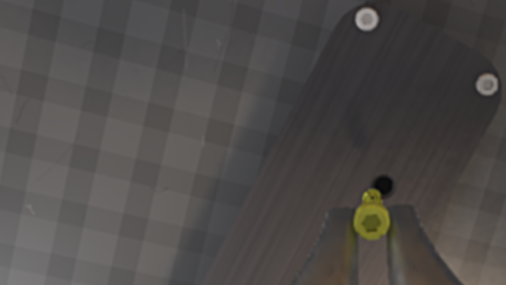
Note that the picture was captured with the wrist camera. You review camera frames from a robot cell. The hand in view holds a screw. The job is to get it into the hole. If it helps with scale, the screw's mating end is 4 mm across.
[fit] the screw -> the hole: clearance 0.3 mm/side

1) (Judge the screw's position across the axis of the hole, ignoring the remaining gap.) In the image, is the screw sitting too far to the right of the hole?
No

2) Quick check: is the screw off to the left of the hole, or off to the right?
It's off to the left.

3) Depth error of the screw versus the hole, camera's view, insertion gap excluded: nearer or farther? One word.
nearer

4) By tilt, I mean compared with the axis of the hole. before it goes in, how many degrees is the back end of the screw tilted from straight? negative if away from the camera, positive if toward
+8°
